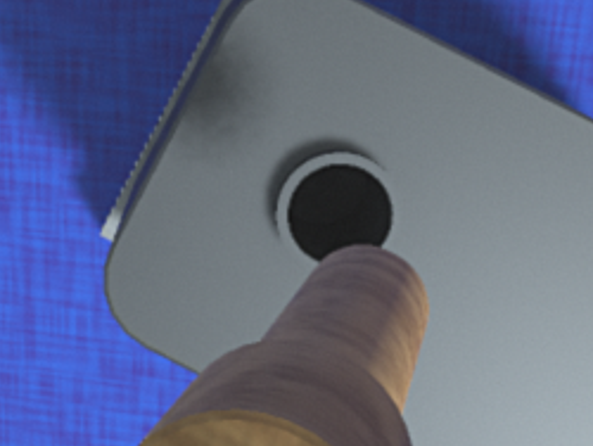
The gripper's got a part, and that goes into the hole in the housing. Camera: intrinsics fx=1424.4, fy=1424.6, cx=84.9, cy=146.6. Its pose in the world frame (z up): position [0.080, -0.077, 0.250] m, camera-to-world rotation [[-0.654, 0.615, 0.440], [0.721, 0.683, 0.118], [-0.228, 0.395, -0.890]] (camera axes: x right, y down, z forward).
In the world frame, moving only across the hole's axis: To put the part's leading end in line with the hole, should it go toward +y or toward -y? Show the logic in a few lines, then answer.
Move to the right ≈ 0.2 mm, along [-0.68, 0.71, -0.15]
Move toward the bottom of the picture ≈ -3.9 mm, along [0.66, 0.69, 0.29]
y: 0.2 × 0.71 + -3.9 × 0.69 = -2.5 mm
Answer: -y
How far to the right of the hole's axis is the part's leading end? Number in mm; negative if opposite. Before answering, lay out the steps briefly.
Leading end at (366, 303), hole at (339, 215)
Gap along the axis ≈ 36.4 mm
Pushed straight in, it lands at (337, 243)
Its miss has a component of 1.7 px to the left
Scale that way ≈ 7.46 px/mm
Offset = 1.7 / 7.46 = 0.2 mm
Answer: -0.2
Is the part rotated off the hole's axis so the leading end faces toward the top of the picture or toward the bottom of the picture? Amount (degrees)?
Down, 1 degree
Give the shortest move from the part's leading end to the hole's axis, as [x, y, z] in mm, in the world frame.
[-2.7, -2.5, -1.2]
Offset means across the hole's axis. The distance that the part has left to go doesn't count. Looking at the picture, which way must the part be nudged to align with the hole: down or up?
Up
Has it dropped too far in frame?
Yes
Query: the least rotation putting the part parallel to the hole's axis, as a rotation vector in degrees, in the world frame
[-8, -8, -4]
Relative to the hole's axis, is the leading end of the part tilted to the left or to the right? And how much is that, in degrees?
Right, 12 degrees
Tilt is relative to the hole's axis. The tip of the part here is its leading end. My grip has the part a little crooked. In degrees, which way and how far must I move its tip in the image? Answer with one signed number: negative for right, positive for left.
12°
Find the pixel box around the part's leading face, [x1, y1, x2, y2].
[322, 260, 411, 346]
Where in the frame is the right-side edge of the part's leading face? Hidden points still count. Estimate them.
(411, 306)
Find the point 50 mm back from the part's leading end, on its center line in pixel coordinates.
(300, 435)
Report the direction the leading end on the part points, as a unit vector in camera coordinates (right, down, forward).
[0.29, -0.10, 0.95]
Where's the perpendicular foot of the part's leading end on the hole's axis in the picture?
(369, 268)
